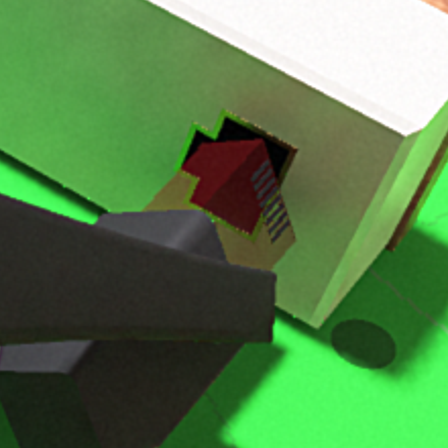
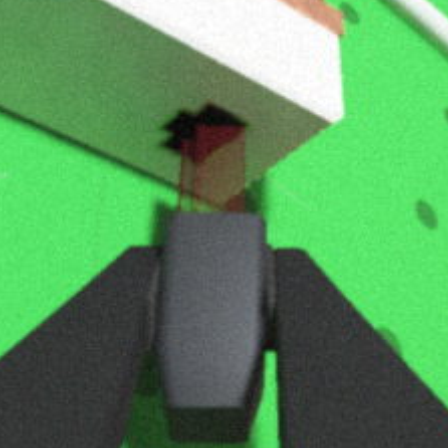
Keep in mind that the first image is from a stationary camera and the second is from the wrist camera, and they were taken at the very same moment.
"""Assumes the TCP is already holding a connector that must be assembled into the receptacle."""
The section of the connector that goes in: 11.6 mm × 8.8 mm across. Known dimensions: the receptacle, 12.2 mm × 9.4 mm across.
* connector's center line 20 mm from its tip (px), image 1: (151, 304)
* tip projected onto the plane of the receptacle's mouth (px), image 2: (222, 136)
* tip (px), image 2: (222, 150)
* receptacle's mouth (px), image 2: (204, 135)
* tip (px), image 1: (250, 190)
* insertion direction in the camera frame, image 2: [0.00, -0.72, 0.70]

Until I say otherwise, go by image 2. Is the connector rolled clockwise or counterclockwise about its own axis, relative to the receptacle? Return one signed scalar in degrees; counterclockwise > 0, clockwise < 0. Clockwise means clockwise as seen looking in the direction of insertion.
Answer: 38

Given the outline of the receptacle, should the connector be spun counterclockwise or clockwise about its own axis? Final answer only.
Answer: clockwise

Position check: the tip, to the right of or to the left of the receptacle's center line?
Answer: right

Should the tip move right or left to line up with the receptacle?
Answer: left
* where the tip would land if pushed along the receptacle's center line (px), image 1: (263, 176)
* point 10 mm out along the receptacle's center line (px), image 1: (190, 231)
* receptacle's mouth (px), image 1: (238, 176)

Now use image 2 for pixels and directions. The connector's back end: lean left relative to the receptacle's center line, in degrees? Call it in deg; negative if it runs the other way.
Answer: 0
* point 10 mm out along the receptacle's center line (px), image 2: (200, 192)
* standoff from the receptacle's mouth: 2.6 mm

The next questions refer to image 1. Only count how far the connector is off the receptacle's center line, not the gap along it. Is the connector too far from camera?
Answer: No
